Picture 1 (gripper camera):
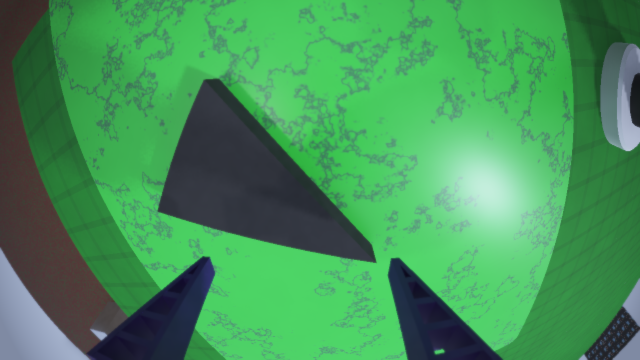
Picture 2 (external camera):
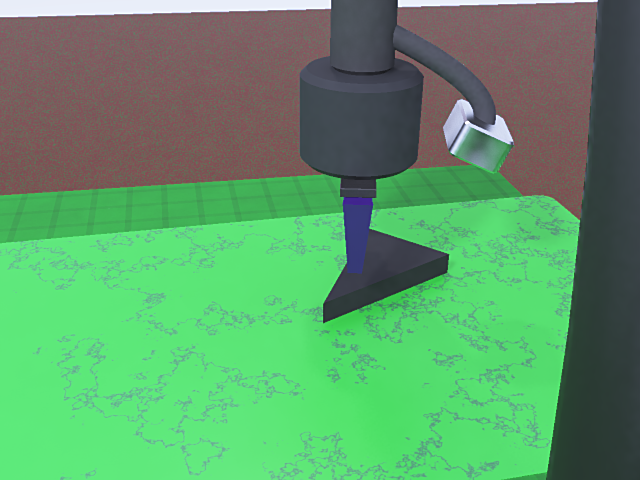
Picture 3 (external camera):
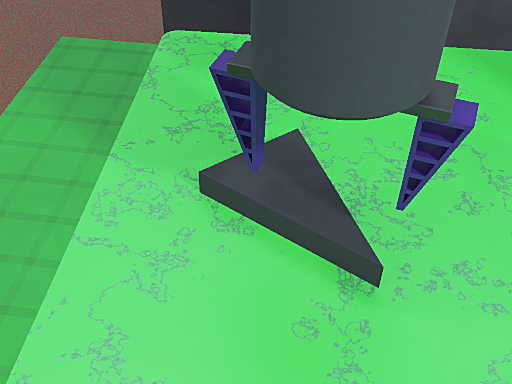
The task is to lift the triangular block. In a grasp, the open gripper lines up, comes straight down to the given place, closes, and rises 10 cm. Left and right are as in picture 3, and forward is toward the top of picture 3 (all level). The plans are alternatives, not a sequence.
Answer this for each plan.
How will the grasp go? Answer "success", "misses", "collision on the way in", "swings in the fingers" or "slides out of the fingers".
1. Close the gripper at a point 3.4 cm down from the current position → collision on the way in
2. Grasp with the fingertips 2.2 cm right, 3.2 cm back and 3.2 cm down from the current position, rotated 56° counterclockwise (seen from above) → success
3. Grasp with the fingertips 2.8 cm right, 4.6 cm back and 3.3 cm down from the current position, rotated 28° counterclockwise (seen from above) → misses
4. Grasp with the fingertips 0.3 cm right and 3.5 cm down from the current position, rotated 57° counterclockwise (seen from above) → success
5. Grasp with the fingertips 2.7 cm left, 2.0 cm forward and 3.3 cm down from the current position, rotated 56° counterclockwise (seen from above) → collision on the way in
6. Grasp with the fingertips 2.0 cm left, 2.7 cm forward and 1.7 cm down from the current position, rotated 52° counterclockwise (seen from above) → misses
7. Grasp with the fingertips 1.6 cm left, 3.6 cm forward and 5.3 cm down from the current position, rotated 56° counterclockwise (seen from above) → collision on the way in
